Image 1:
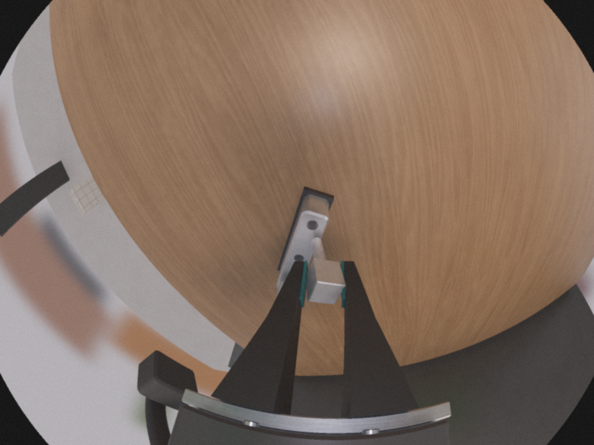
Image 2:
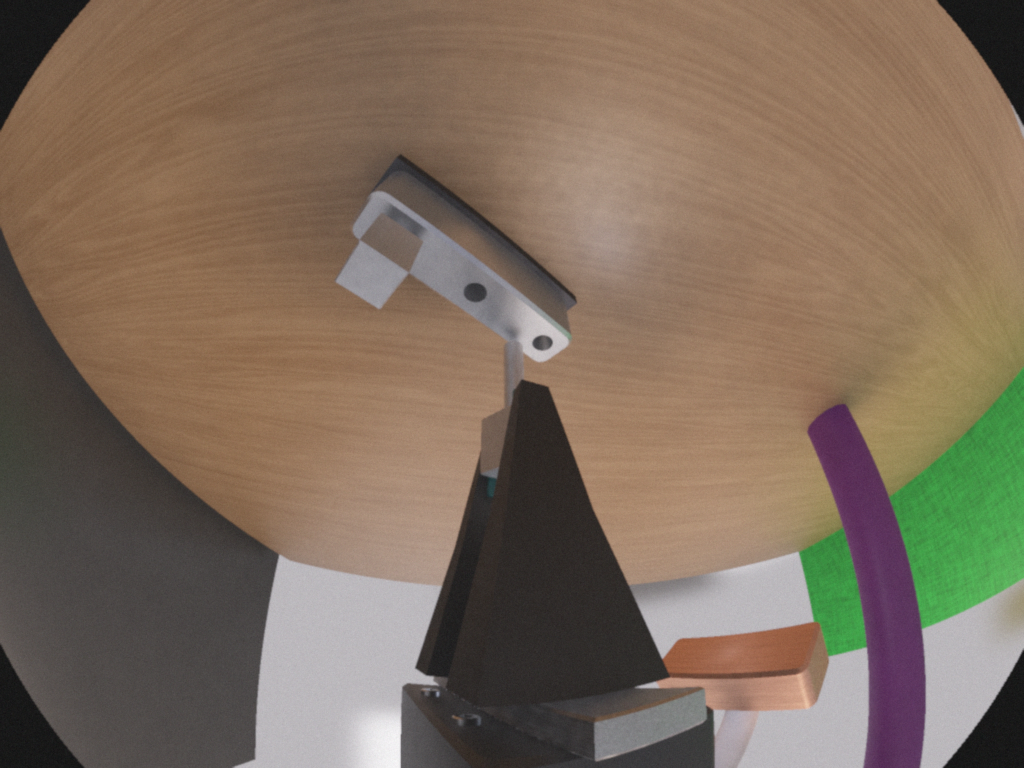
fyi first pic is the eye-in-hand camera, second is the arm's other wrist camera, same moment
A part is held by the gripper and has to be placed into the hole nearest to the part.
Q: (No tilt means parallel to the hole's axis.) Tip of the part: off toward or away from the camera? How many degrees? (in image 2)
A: Toward, 10.4°

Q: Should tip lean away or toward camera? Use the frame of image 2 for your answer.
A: away

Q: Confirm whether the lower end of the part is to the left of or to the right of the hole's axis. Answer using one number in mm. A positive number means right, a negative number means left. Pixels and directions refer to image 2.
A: -10.4

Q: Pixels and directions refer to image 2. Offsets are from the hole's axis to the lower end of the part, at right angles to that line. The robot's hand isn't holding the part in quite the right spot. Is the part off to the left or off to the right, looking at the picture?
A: It's off to the left.

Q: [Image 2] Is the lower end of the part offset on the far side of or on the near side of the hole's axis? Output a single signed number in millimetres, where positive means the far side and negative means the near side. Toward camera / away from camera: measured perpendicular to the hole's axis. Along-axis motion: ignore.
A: -2.7

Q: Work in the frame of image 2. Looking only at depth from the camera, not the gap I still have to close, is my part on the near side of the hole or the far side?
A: It's on the near side.

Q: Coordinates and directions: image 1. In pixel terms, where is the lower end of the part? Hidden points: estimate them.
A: [316, 241]

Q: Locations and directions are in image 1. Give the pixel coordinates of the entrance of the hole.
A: [312, 225]

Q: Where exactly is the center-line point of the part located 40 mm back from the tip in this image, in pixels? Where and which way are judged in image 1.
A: [324, 284]

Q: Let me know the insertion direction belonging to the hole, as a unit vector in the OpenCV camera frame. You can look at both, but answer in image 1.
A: [0.12, -0.57, 0.82]

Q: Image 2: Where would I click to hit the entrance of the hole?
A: [542, 343]

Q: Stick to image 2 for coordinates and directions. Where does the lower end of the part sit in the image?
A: [513, 344]

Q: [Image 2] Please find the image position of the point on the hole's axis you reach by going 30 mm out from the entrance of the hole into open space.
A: [547, 409]

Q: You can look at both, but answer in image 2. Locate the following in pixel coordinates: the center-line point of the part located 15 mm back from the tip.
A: [514, 381]

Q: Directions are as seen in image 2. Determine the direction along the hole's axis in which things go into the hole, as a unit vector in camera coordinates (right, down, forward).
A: [0.00, -0.76, 0.66]

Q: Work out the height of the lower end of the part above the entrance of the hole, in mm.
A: 3.2 mm

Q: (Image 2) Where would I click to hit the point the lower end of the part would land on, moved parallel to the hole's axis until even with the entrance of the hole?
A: [513, 338]

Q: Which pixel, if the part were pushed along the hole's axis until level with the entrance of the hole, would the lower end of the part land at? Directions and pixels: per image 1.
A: [316, 238]

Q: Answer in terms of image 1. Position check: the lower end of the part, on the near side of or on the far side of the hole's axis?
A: far side

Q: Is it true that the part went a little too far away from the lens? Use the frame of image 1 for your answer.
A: Yes

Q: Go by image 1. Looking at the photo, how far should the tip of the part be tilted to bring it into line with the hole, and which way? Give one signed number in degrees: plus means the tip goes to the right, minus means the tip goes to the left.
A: 8.6°

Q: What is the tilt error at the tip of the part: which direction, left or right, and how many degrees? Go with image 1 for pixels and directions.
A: Left, 8.6°
